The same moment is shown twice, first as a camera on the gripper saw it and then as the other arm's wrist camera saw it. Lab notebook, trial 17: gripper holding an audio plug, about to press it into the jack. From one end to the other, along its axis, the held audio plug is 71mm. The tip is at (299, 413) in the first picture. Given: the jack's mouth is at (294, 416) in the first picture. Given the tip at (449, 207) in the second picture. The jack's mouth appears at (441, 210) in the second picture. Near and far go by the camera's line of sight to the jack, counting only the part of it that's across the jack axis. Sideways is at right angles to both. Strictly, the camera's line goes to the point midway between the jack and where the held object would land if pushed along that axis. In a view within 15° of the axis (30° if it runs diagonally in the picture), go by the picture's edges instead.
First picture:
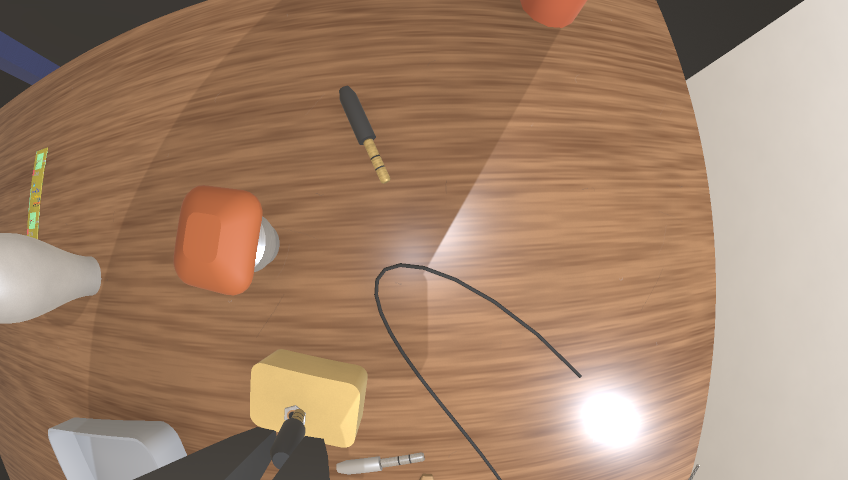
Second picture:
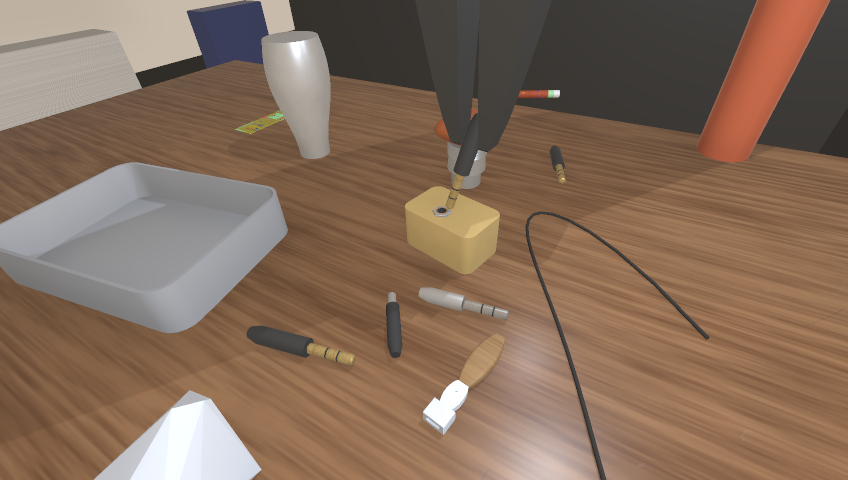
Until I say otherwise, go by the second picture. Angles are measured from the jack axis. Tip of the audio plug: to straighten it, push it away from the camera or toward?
Away
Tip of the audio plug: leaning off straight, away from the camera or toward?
Toward
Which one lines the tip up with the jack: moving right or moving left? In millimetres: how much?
Left, 5.4 mm
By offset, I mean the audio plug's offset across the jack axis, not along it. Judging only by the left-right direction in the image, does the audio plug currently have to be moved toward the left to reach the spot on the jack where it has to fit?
Yes
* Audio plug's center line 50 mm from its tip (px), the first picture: (288, 443)
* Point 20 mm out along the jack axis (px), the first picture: (282, 432)
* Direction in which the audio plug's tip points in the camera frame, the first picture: [-0.25, 0.22, 0.94]
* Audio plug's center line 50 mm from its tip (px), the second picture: (470, 145)
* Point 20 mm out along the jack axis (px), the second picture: (441, 187)
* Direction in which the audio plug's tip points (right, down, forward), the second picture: [-0.24, 0.77, 0.59]
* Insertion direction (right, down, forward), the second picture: [0.03, 0.78, 0.63]
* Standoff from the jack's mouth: 2.2 mm
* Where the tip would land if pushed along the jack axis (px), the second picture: (449, 209)
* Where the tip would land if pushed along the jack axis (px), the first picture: (300, 412)
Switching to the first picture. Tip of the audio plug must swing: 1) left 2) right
2
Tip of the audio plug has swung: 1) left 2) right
1
